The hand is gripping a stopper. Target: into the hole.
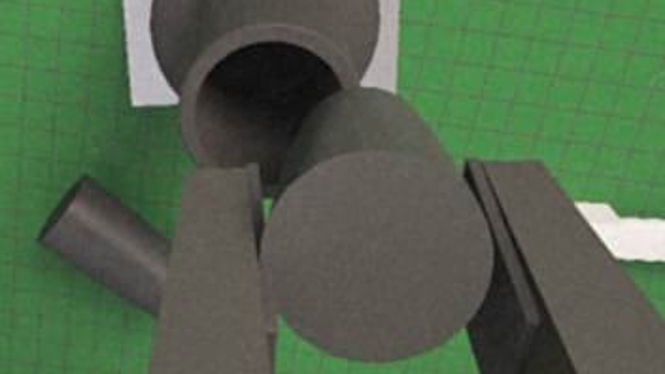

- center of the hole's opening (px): (270, 115)
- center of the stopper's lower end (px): (362, 152)
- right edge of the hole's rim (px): (347, 100)
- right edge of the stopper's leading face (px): (430, 140)
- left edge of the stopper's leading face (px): (297, 163)
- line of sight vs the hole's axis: 20°
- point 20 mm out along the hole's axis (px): (274, 171)
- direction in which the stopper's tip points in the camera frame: [0.15, -0.31, 0.94]
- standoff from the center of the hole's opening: 4.3 mm
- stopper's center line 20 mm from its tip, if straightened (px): (381, 215)
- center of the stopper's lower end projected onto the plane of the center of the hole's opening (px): (359, 140)
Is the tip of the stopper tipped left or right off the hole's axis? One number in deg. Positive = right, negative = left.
4
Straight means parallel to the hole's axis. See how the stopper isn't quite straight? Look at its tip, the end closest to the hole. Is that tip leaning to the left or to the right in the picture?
Right
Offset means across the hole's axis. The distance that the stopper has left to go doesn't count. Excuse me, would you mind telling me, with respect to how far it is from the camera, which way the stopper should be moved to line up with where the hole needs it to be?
Nearer the camera
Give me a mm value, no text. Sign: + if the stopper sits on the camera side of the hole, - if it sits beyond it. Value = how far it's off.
-6.3
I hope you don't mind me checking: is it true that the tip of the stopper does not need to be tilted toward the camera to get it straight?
No
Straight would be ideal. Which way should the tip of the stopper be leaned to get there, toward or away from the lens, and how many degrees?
Toward the lens, 8°
